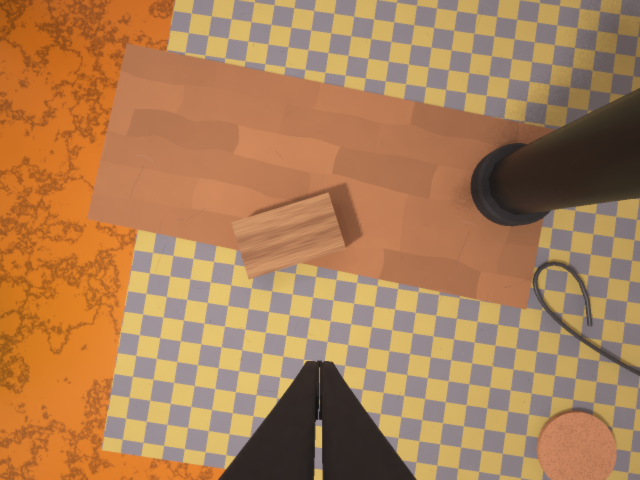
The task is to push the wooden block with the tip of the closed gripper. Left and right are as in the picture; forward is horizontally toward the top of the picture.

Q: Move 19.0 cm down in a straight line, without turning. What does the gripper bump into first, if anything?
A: Nothing
